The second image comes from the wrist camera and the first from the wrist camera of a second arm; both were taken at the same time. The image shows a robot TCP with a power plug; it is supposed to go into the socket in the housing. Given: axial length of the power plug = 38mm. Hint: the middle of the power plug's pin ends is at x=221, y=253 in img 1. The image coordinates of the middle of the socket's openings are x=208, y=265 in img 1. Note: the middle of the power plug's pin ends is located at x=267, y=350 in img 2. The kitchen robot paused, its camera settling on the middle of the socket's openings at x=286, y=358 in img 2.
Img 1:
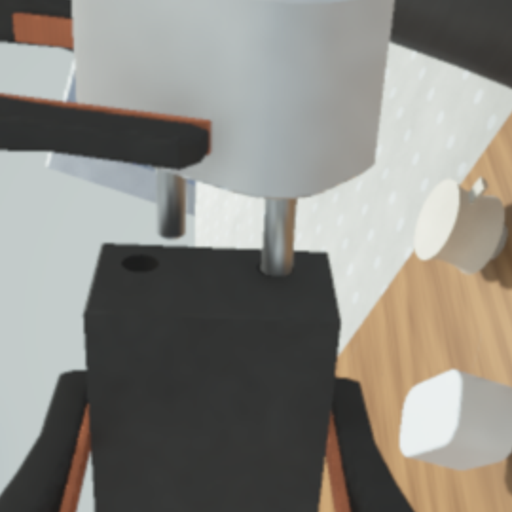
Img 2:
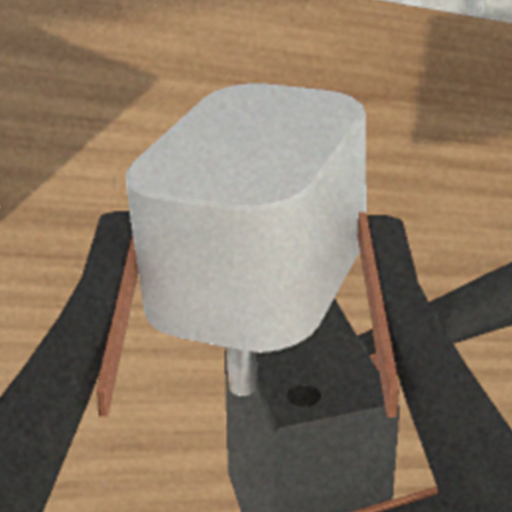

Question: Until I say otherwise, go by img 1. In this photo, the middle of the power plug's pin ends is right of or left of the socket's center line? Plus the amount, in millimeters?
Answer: right, 1.9 mm
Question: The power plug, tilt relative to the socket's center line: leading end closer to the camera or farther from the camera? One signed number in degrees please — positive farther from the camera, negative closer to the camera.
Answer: -3
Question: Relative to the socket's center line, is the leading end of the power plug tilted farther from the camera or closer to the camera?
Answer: closer
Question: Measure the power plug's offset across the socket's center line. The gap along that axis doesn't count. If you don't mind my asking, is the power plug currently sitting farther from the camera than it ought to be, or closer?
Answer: farther
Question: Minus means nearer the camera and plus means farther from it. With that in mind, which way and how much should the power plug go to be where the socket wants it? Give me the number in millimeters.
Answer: -2.7 mm
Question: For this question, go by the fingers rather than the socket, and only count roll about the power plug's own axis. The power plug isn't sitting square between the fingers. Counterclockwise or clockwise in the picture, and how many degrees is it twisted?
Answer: Clockwise, 22°
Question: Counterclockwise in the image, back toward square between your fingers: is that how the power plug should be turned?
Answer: Yes
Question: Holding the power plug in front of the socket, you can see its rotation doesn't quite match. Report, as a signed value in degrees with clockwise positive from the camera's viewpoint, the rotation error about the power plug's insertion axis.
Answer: +37 degrees
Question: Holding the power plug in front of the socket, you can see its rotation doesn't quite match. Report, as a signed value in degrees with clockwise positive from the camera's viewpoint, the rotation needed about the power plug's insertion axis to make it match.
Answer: -37 degrees
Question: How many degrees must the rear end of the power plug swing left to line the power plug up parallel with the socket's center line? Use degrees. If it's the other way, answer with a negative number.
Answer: 0
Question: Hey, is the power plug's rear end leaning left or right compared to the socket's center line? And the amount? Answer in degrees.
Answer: 0°
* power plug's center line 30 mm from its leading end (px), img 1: x=229, y=38
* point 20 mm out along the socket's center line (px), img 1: x=212, y=129
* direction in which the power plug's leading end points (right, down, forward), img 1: [-0.07, 0.87, 0.48]
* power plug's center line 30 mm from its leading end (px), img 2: x=255, y=188
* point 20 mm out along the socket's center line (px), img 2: x=287, y=251
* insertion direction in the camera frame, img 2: [-0.02, 0.90, 0.44]
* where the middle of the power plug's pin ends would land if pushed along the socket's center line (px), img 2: x=267, y=353
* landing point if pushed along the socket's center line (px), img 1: x=221, y=257
